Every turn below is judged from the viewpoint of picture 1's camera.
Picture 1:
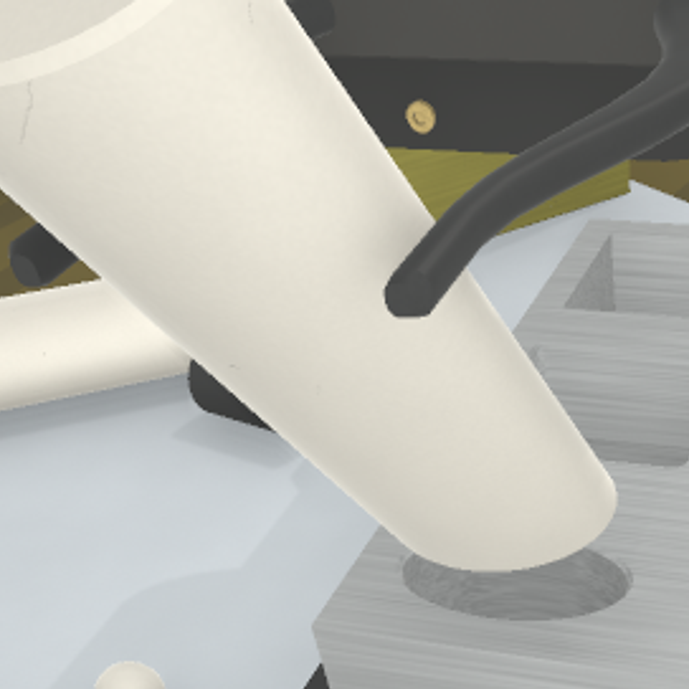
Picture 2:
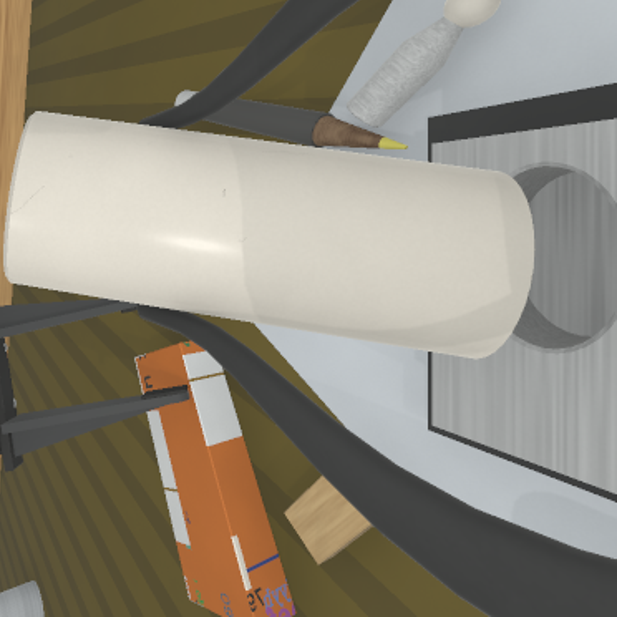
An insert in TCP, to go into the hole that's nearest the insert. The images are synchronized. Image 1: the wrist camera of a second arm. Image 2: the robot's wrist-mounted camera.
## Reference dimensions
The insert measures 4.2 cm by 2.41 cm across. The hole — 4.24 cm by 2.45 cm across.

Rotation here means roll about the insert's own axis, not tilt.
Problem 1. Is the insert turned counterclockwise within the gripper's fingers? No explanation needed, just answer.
Yes
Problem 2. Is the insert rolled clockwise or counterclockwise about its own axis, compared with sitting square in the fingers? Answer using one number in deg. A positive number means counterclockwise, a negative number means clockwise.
2
